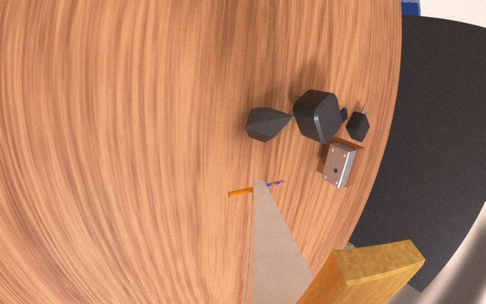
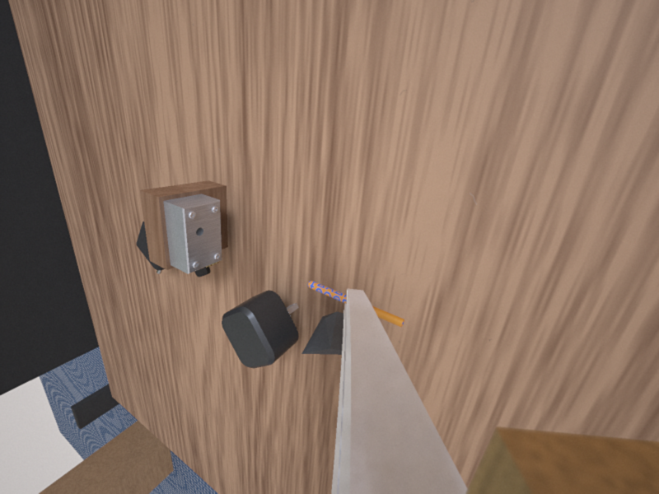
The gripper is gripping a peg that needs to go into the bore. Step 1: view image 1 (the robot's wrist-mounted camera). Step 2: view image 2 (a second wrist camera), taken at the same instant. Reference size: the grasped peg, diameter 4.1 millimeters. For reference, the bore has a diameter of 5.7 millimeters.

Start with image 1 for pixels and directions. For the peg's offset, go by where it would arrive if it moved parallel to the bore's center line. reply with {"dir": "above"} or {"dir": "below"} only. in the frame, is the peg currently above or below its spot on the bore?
{"dir": "above"}
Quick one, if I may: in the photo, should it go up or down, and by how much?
Down, 3 mm
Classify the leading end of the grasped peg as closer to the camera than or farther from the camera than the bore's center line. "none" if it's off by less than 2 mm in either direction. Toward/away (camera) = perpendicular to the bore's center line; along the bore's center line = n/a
closer
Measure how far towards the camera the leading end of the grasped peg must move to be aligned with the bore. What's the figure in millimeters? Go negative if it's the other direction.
-2
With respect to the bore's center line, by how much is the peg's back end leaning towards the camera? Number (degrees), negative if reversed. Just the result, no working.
0
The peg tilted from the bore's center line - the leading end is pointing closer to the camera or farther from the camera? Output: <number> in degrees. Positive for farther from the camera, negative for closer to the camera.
0
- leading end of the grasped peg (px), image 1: (283, 181)
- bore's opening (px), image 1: (335, 170)
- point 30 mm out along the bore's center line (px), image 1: (321, 175)
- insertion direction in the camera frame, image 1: [0.85, -0.09, 0.52]
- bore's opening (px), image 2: (199, 231)
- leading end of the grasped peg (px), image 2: (308, 283)
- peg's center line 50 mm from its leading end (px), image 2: (394, 319)
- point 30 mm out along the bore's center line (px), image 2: (231, 244)
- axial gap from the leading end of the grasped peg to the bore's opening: 89 mm
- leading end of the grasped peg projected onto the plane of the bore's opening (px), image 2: (200, 237)
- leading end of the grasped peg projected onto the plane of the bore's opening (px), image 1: (336, 167)
